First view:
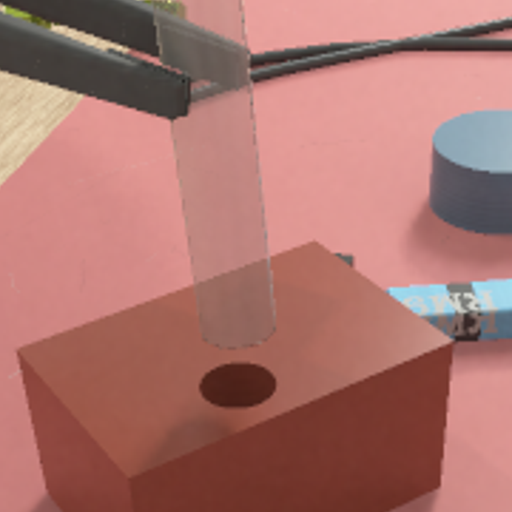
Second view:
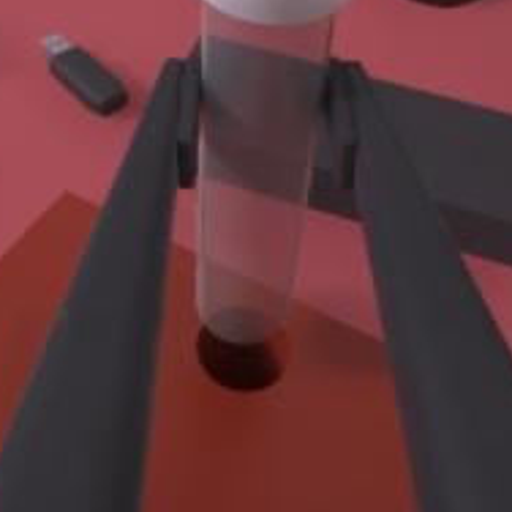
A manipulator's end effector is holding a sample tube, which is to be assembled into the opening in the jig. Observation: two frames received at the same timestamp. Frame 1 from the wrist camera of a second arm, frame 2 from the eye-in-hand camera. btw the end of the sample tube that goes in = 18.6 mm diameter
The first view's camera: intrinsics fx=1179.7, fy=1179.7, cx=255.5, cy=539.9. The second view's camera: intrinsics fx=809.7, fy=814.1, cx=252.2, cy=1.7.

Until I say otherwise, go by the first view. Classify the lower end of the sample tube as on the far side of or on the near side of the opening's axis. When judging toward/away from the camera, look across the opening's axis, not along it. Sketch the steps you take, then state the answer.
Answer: The first view: lower end at [239, 332], opening at [238, 385]
The second view: lower end at [243, 300], opening at [243, 347]
Let g be the gap along the axis, d the offset away from the first view's camera, and s the offset to the right in the first view
s ≈ 1.1 mm
In the first view it looks 12.6 mm out along the axis: 0.81 g + 0.59 d = 12.6
In the second view it looks 8.2 mm out along the axis: 0.57 g - 0.57 d + 0.59 s = 8.2
Solving: g = 14.6 mm, d = 1.3 mm
Final answer: Far side

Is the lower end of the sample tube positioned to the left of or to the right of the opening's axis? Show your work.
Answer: Lower end at [239, 332], opening at [238, 385]
Gap along the axis ≈ 14.7 mm
Pushed straight in, it lands at [242, 381]
Its miss has a component of 4.3 px right
Scale that way ≈ 3.95 px/mm
Offset = 4.3 / 3.95 = 1.1 mm
Final answer: Right

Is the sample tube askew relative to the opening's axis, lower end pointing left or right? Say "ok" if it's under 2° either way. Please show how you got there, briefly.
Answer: Lower end at [239, 332]
50 mm back along its center line: [213, 128]
If it were straight, that would be at [228, 137]
The difference has a component of 14.1 px left
At about 4.59 px/mm, that's 14.1 / 4.59 = 3.1 mm
Its upper end leans asin(3.1 / 50) = 4° that way, so its lower end points right
Final answer: Right

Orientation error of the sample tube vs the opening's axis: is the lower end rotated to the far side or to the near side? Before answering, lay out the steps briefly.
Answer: Lower end at [239, 332]
50 mm back along its center line: [213, 128]
If it were straight, that would be at [228, 137]
The difference has a component of 12.2 px to the far side
At about 2.02 px/mm, that's 12.2 / 2.02 = 6.0 mm
Its upper end leans asin(6.0 / 50) = 7° that way, so its lower end points to the near side
Final answer: Near side
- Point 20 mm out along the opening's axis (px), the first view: [233, 317]
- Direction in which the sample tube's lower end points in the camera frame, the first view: [0.11, 0.79, 0.60]
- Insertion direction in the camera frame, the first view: [0.04, 0.72, 0.69]
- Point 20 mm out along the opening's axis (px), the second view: [255, 284]
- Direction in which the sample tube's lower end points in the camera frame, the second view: [-0.06, 0.77, 0.64]
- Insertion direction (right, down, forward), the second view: [-0.12, 0.83, 0.54]
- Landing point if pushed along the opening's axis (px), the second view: [235, 346]
